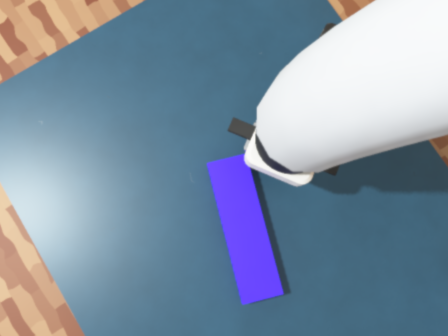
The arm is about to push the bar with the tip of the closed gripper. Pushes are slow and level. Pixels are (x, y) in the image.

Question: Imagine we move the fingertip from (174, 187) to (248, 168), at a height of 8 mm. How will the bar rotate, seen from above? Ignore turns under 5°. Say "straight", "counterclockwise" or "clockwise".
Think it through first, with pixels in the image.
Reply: In the image, it goes mostly right.
The center of mass is at (243, 227).
The push's line passes above the center of mass.
Pushing right, above the center of mass, turns it clockwise.
Answer: clockwise
